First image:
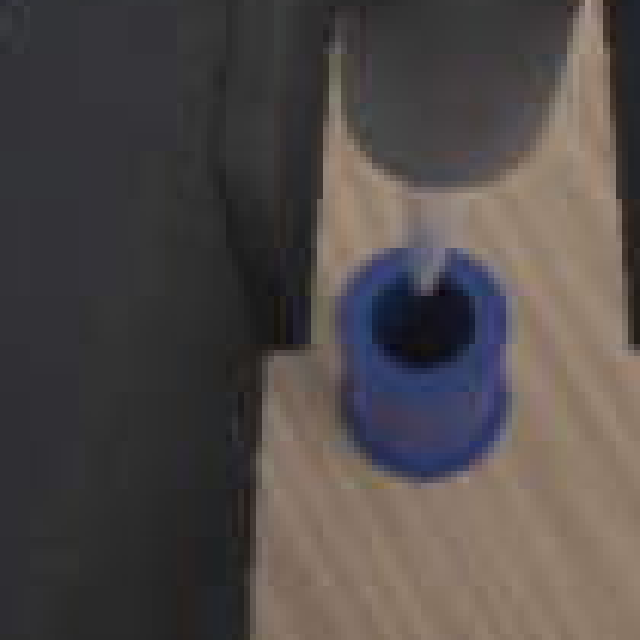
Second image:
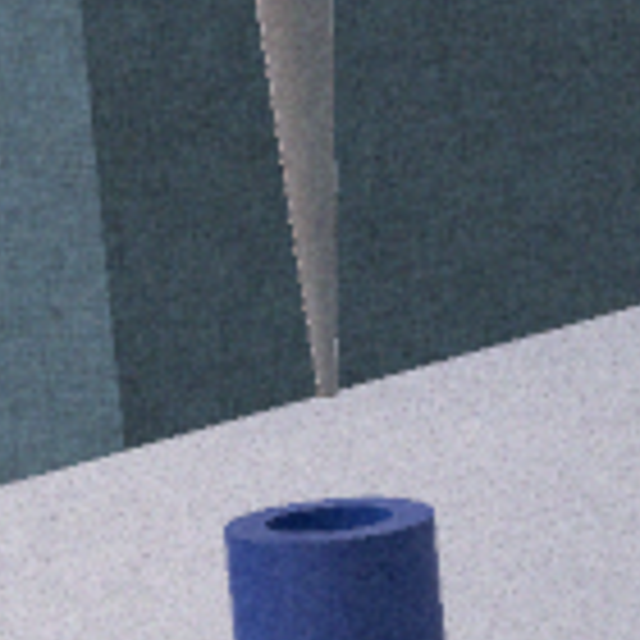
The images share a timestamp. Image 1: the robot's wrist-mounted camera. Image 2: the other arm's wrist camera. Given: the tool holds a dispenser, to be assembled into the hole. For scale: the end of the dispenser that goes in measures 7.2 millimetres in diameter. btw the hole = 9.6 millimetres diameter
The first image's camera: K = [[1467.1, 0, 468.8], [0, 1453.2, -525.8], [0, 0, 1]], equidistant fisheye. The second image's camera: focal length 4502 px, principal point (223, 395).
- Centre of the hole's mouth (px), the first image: (422, 321)
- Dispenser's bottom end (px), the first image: (423, 285)
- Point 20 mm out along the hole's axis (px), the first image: (422, 267)
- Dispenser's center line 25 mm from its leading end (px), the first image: (434, 190)
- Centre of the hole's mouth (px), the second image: (328, 519)
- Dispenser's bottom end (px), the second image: (328, 395)
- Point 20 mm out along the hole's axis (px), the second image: (304, 255)
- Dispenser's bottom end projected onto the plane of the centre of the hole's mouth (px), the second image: (339, 520)
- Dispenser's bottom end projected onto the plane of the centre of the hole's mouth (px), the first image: (423, 310)
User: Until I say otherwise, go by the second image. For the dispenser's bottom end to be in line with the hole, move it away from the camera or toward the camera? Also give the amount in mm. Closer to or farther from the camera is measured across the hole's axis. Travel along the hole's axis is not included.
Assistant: 0.8 mm away
